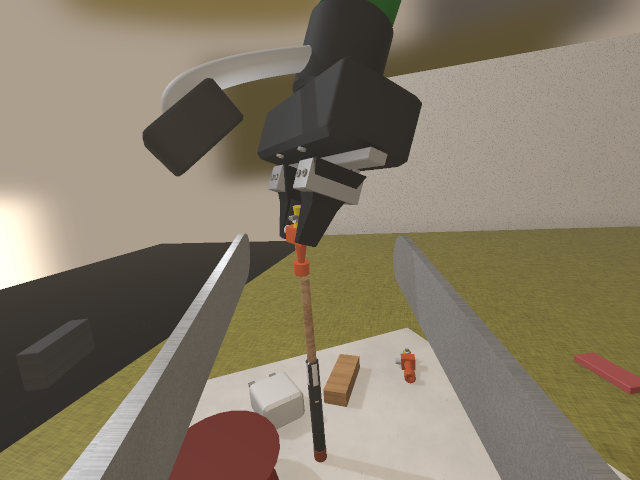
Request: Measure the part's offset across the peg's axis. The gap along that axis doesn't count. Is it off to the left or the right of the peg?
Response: left
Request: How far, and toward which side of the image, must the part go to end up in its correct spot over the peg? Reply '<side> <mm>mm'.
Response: right 1.6mm
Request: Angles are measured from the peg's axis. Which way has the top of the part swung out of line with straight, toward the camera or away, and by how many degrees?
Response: Toward the camera, 10°
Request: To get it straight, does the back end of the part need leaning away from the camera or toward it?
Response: Away from the camera
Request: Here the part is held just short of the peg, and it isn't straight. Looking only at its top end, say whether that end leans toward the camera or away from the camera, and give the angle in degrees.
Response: Toward the camera, 10°
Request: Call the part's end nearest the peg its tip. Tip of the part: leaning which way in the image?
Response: Left
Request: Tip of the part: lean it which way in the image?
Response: Right
